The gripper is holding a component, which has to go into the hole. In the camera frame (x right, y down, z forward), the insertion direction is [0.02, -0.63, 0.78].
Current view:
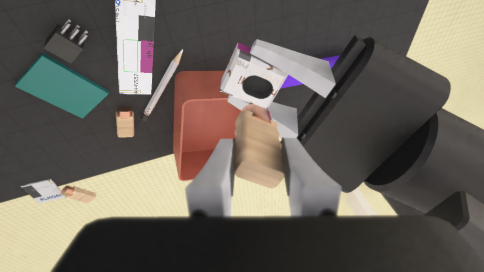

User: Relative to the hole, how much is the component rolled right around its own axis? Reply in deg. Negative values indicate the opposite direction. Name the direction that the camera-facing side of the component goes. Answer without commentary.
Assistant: 1.3
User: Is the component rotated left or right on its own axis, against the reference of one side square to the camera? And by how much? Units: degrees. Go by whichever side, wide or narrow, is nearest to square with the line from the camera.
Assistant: Right, 30.0°
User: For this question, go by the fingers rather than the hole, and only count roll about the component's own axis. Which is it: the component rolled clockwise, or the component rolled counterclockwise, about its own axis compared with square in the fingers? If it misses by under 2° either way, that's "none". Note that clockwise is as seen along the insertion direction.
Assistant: Clockwise
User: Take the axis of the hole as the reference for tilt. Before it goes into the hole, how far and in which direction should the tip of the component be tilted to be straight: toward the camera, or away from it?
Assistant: 1.8° toward the camera
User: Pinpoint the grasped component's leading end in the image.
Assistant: x=256, y=115
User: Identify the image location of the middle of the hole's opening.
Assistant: x=257, y=87
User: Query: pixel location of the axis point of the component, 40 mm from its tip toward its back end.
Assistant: x=259, y=167
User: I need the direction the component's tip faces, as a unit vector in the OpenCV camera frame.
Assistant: [0.00, -0.60, 0.80]
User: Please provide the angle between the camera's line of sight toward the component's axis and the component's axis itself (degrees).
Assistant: 32.8°
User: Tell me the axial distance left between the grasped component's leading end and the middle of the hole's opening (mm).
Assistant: 31 mm
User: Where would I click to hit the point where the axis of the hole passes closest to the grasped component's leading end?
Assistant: x=258, y=116
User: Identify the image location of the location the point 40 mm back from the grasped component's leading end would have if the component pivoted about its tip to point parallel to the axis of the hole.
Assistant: x=257, y=169
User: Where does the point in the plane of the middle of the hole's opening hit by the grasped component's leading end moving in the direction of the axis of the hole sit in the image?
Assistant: x=255, y=86
